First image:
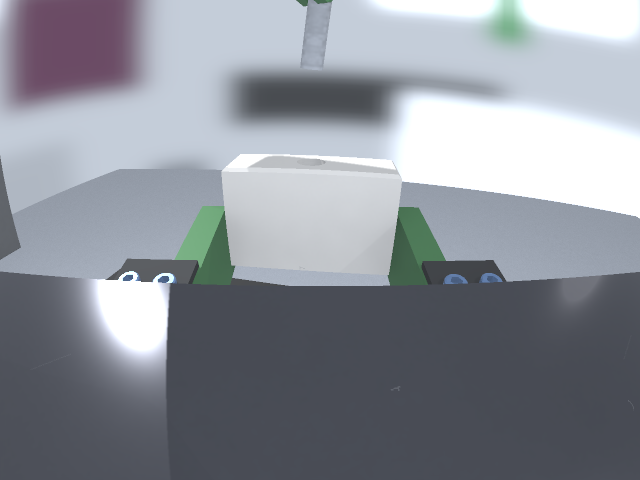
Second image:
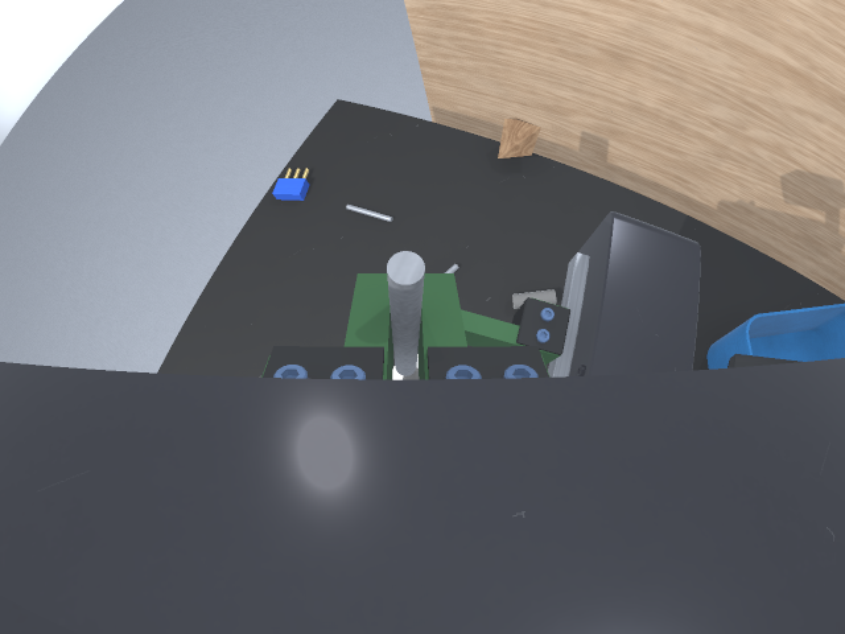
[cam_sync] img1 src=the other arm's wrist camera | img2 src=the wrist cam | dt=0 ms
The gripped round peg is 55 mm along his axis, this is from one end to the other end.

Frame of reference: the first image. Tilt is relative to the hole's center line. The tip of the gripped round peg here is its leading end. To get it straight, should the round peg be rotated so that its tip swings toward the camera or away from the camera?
Toward the camera
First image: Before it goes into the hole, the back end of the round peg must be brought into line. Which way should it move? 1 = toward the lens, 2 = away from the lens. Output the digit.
2
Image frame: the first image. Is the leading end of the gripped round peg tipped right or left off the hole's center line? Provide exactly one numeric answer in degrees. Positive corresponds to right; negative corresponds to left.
-5.2
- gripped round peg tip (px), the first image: (311, 68)
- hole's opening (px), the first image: (311, 161)
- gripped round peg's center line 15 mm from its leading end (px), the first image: (319, 9)
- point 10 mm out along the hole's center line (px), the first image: (312, 124)
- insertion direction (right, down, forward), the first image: [-0.03, 0.88, 0.47]
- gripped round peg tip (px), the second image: (405, 365)
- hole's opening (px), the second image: (414, 379)
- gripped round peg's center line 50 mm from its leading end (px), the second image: (405, 281)
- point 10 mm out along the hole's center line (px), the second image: (410, 373)
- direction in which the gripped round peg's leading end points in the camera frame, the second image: [-0.04, 0.36, 0.93]
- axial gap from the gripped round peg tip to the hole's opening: 24.1 mm
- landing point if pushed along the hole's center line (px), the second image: (415, 381)
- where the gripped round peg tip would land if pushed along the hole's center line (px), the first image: (309, 162)
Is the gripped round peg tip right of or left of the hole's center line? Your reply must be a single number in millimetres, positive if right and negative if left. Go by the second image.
0.4
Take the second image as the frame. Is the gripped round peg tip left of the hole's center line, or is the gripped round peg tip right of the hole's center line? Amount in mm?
right, 0.4 mm
